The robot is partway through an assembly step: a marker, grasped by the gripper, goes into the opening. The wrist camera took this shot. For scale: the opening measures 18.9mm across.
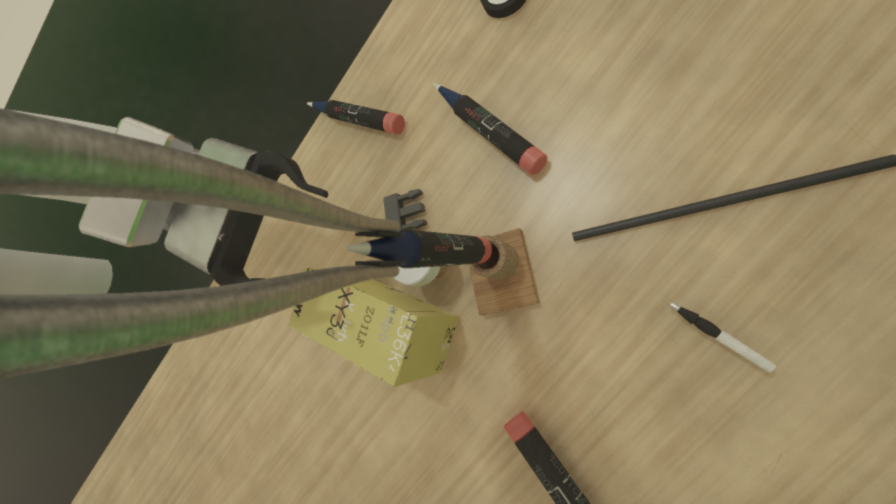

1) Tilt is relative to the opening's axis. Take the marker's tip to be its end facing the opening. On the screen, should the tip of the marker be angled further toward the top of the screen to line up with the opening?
No

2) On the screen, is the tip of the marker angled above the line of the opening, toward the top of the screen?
Yes

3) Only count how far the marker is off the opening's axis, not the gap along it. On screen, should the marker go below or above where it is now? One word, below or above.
below

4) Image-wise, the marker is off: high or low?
High

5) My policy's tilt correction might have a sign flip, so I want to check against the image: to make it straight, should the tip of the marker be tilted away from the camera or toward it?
The tip should be tilted toward the camera.

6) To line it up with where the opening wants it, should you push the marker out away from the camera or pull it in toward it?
Pull in
